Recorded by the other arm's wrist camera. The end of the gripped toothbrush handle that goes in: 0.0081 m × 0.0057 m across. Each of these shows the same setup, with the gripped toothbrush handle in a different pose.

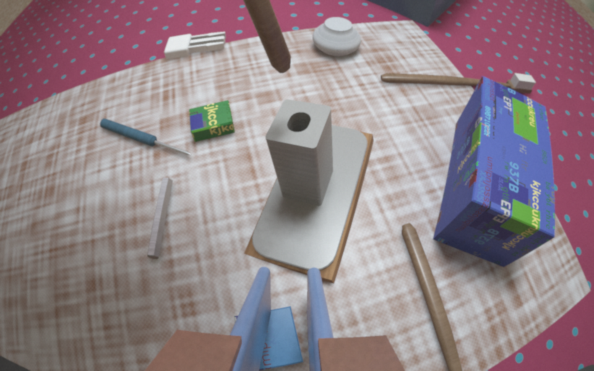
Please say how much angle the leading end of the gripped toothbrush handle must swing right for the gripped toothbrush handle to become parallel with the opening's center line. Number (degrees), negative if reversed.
-10.1

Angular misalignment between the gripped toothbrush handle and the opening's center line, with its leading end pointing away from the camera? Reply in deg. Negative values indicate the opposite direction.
-4.8

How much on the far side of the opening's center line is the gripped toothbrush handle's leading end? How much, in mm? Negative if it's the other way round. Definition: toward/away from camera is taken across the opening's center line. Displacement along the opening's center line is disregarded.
3.6

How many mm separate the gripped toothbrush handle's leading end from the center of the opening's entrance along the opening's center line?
24.7 mm

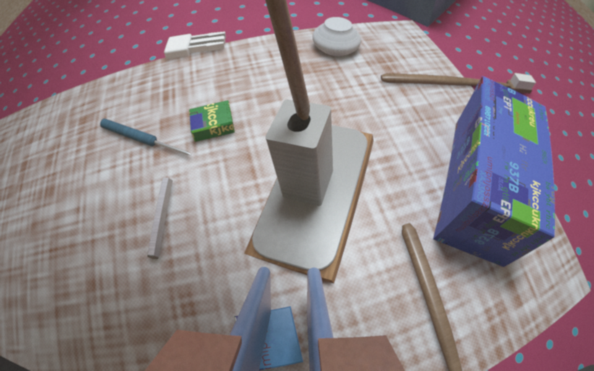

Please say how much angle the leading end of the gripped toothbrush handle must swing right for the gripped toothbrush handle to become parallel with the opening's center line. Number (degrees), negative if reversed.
-4.2

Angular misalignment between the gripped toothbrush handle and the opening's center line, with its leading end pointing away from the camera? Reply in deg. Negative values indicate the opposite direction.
2.1

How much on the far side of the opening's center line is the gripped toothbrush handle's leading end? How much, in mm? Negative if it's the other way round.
2.8

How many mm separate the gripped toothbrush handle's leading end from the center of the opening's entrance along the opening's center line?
0.3 mm

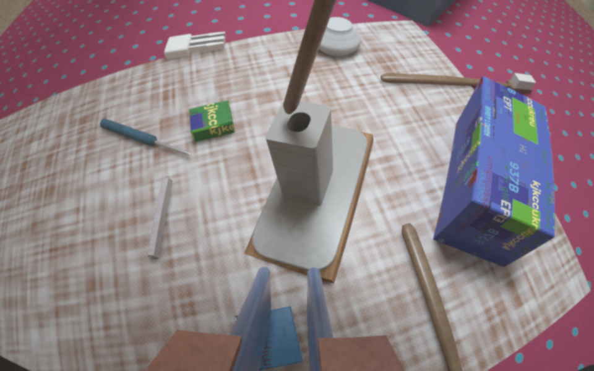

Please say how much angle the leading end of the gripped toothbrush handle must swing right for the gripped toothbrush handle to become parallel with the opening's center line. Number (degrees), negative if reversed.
17.5

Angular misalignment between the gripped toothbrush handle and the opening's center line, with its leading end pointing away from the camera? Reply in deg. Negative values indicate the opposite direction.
9.2

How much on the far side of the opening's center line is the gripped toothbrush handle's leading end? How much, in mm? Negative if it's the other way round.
2.0

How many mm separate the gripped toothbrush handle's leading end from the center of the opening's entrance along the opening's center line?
5.7 mm

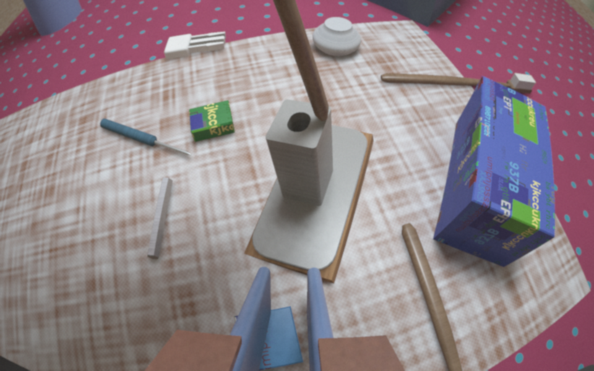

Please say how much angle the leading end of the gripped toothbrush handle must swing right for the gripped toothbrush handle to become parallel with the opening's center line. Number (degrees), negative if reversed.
-10.2

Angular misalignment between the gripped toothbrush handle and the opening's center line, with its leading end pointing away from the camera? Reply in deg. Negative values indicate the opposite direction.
-3.8

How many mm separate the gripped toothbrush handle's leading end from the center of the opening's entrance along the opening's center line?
1.8 mm

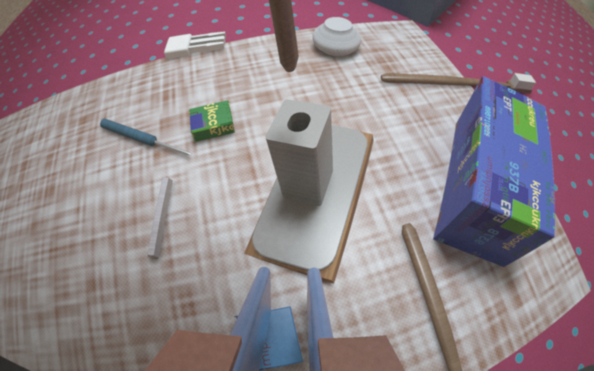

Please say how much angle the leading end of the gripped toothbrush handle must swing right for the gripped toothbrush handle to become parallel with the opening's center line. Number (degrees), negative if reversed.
0.0

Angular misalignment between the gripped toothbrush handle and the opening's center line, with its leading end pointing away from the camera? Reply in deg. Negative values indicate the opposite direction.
0.0

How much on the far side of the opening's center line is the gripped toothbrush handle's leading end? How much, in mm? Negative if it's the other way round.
0.0

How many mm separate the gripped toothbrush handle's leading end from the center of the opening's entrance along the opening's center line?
27.5 mm

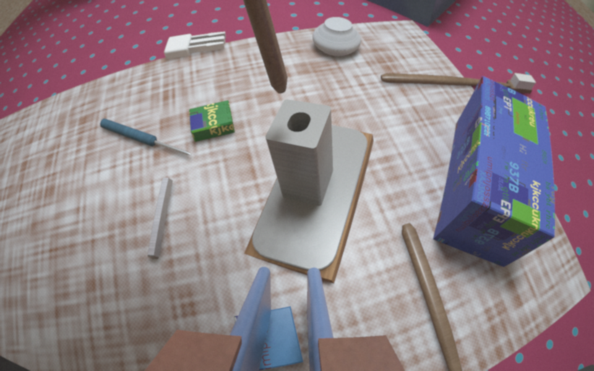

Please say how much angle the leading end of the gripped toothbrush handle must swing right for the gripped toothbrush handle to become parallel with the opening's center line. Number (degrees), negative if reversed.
-4.6

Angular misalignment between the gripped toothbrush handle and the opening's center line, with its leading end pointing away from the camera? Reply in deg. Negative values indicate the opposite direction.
-1.8

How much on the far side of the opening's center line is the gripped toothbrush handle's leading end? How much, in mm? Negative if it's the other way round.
-1.1

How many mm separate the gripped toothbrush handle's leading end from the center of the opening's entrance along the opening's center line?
19.5 mm

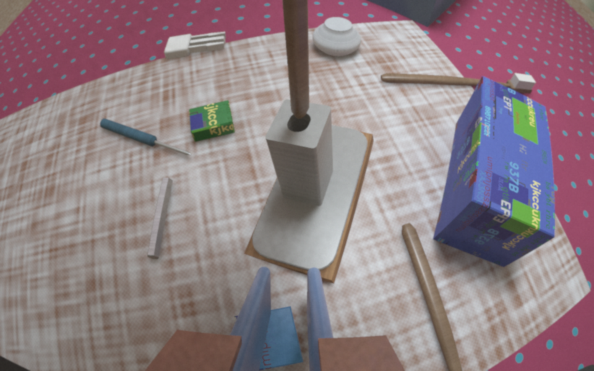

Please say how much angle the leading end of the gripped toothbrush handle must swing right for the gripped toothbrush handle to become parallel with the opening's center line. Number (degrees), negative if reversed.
3.6

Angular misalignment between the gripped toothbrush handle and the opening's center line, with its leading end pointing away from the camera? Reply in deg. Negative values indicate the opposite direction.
4.0

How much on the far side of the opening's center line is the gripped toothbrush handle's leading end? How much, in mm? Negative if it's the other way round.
2.8

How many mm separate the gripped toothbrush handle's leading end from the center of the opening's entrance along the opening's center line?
1.2 mm

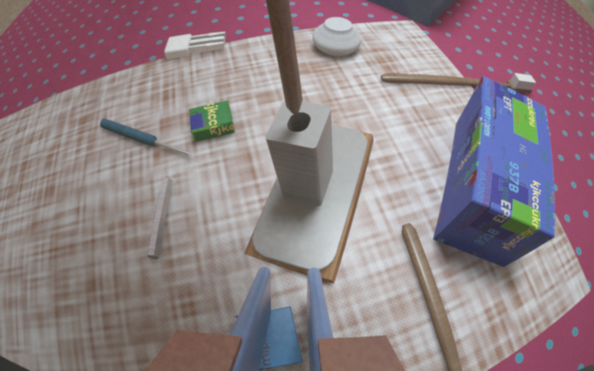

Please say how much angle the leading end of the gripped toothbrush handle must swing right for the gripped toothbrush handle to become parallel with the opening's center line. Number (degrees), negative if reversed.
-0.2

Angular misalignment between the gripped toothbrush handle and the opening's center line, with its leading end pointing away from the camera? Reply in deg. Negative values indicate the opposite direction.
-0.1

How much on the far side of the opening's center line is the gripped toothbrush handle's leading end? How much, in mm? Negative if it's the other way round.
-1.5

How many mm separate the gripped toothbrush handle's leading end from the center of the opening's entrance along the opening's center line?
8.6 mm
